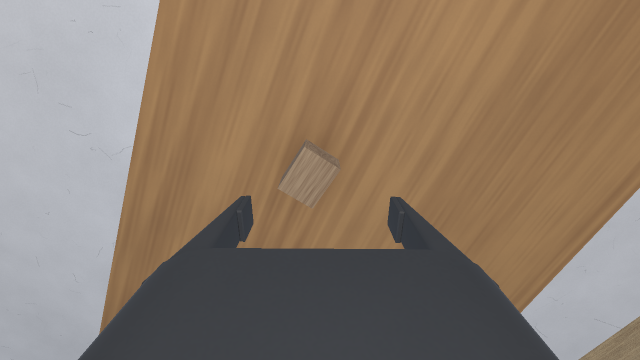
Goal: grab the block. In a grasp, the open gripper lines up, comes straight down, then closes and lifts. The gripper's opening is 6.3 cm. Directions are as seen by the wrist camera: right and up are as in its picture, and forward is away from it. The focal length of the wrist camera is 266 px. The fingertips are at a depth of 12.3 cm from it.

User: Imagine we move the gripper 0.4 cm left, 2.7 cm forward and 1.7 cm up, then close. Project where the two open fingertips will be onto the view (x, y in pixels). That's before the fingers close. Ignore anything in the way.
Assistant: (257, 174) and (369, 175)

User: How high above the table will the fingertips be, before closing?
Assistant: 0.8 cm

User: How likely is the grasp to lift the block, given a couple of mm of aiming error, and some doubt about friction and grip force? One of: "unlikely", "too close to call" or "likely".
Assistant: likely

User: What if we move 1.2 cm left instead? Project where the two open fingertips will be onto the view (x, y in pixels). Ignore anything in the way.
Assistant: (225, 209) and (361, 210)

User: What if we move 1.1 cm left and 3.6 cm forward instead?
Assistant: (249, 202) and (355, 203)

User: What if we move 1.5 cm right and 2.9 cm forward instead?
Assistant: (291, 204) and (401, 204)

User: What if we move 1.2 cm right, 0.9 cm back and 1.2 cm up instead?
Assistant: (274, 183) and (421, 183)

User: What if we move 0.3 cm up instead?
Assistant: (252, 203) and (388, 204)

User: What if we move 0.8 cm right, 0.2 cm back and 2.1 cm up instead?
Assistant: (268, 163) and (406, 164)
